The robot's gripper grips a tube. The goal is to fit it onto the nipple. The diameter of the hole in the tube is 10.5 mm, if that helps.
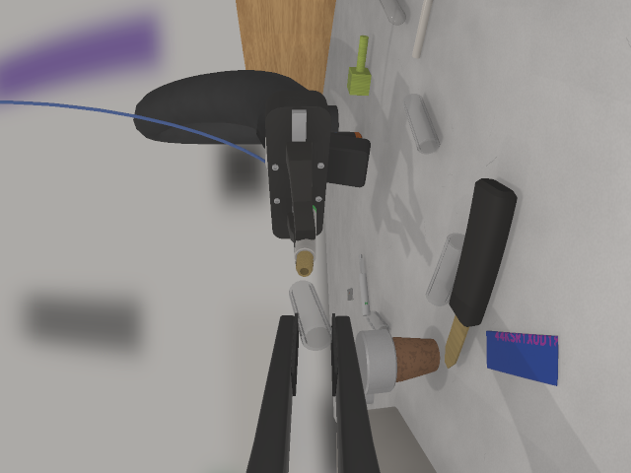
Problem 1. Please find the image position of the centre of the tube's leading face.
(301, 291)
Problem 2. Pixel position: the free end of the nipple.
(304, 271)
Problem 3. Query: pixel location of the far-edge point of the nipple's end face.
(303, 276)
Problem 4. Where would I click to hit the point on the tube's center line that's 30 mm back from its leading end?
(313, 325)
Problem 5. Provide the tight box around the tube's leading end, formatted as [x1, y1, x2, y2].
[288, 280, 314, 303]
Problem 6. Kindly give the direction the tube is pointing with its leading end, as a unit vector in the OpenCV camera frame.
[-0.20, -0.33, 0.92]
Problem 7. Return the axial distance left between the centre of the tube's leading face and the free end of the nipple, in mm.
24 mm
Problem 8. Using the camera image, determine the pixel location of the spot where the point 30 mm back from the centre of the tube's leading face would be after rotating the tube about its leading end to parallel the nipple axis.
(299, 337)
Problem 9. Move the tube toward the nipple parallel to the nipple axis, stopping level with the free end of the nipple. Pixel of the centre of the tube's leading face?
(303, 263)
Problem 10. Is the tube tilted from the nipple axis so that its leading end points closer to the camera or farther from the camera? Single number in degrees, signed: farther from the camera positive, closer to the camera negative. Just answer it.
+13
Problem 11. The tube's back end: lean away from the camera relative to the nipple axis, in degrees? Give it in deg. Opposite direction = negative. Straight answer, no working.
-13
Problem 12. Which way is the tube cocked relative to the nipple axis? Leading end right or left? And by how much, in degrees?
Left, 11 degrees
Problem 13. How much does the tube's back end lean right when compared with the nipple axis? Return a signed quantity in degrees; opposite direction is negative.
+11
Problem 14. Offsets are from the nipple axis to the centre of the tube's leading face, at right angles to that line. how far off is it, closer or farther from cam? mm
closer, 6 mm
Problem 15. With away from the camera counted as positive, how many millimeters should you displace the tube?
6 mm
